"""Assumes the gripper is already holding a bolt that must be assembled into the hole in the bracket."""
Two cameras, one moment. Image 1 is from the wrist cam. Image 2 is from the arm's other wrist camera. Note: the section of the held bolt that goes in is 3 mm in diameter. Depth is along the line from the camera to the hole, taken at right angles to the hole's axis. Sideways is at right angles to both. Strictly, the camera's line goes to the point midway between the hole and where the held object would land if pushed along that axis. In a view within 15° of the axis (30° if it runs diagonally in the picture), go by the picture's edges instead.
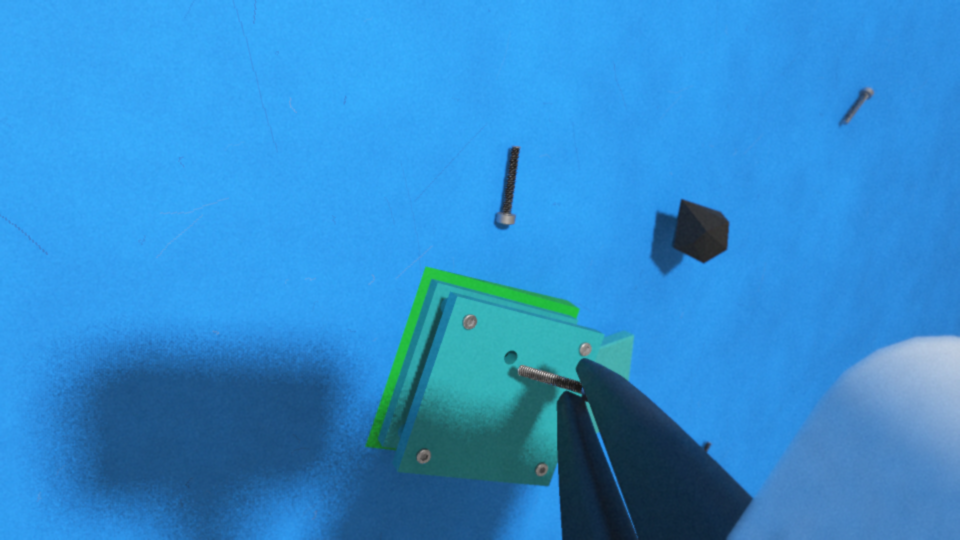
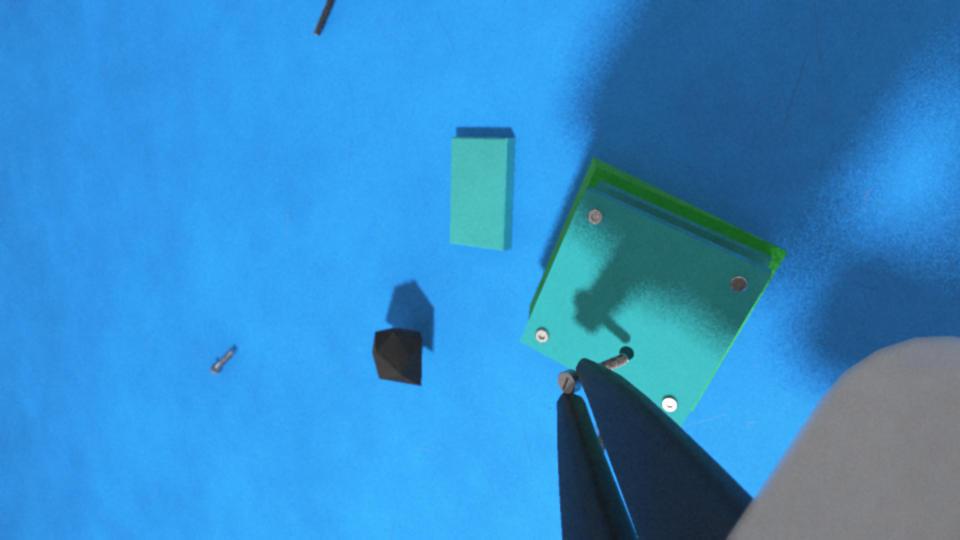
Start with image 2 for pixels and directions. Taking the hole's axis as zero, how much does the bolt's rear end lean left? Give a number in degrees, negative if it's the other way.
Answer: 25
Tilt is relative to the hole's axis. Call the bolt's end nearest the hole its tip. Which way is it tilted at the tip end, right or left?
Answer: right
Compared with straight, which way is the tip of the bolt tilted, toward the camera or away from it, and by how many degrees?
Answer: Toward the camera, 11°
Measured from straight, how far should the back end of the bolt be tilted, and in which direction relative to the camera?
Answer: 11°, toward the camera
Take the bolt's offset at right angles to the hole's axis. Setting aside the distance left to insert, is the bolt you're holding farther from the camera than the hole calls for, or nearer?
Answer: Nearer
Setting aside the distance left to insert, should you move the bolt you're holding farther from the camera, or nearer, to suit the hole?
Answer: Farther
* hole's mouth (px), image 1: (510, 357)
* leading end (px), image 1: (520, 369)
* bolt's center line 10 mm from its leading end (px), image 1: (553, 379)
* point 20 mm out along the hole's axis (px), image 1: (549, 386)
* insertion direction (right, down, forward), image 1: [-0.42, -0.23, 0.88]
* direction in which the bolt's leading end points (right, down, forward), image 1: [-0.79, -0.15, 0.59]
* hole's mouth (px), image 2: (626, 353)
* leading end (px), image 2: (623, 358)
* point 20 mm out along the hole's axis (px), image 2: (610, 383)
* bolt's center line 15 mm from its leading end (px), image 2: (585, 374)
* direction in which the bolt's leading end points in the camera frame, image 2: [0.77, -0.18, 0.61]
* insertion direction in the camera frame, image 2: [0.40, -0.25, 0.88]
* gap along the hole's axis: 6 mm
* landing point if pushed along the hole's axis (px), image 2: (628, 350)
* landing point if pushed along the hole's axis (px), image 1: (509, 361)
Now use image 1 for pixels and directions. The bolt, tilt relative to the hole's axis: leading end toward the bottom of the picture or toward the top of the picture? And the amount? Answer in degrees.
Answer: 18° down
